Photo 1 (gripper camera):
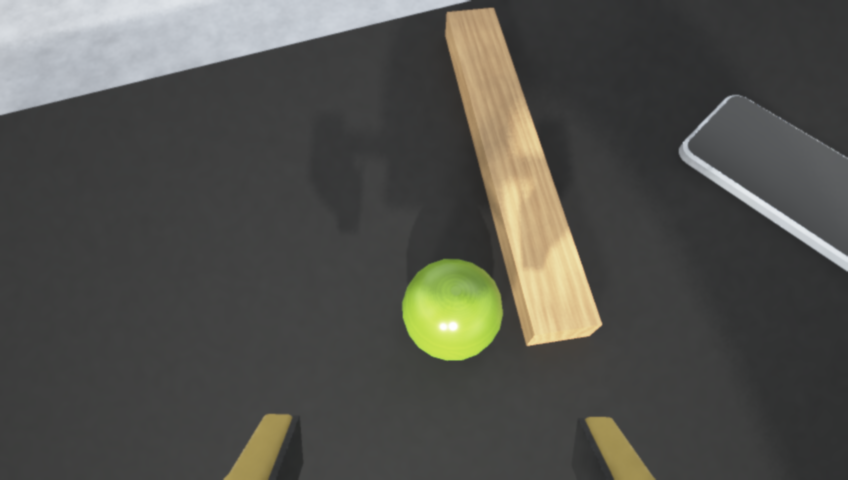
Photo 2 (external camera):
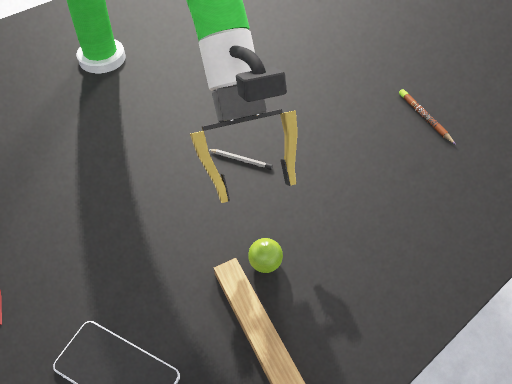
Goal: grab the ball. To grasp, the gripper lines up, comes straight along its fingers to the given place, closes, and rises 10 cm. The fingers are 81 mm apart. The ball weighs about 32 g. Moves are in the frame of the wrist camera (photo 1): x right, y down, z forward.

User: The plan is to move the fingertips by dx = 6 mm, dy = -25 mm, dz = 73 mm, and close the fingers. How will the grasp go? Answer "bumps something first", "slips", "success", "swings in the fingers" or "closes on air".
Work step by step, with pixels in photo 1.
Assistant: Open fingertips: (356, 316) and (535, 318)
Their height above the table: 29 mm
Way in: clear.
The fingers overlap it by 15 mm from their tips.
Width at the pads: 42 mm
Once gripped, the pads press on it about 25° from head-on.
Weight: about 32 g
Center of mass: (452, 308)
The pads can hold that.
Answer: success

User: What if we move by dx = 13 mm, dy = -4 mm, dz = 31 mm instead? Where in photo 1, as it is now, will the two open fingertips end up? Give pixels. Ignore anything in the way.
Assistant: (360, 391) and (583, 393)

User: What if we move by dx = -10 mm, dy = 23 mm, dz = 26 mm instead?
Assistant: (293, 471) and (523, 473)

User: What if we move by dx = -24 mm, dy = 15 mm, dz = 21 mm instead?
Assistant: (248, 457) and (484, 459)

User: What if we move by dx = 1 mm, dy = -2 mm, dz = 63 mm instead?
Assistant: (341, 373) and (529, 375)
